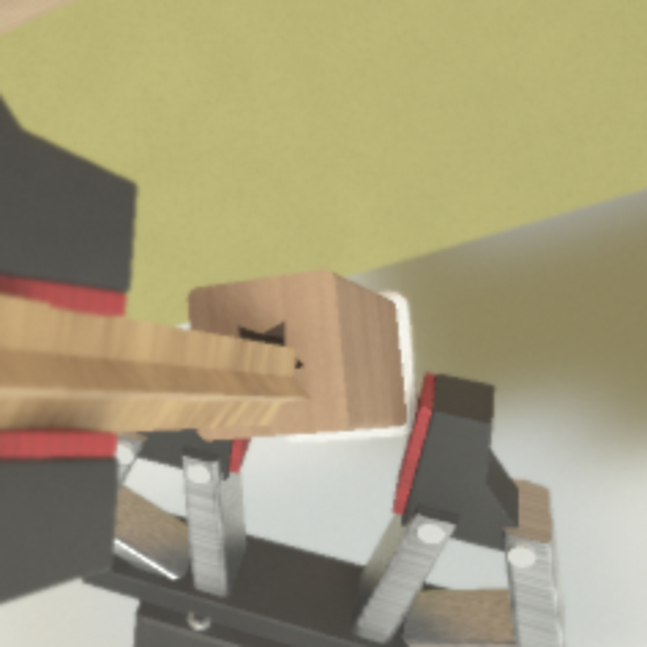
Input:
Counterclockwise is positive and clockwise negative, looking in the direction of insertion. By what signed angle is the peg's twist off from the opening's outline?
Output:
-7.9°
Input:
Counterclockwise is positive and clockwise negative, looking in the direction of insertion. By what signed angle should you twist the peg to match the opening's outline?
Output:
+7.9°
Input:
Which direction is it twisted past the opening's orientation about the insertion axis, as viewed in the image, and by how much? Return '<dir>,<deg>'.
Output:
clockwise,7.9
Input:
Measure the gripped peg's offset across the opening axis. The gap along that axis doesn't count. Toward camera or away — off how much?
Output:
3 mm toward the camera.
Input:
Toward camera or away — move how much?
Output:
3 mm away from the camera.
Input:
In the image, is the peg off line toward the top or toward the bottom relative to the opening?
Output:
Toward the bottom
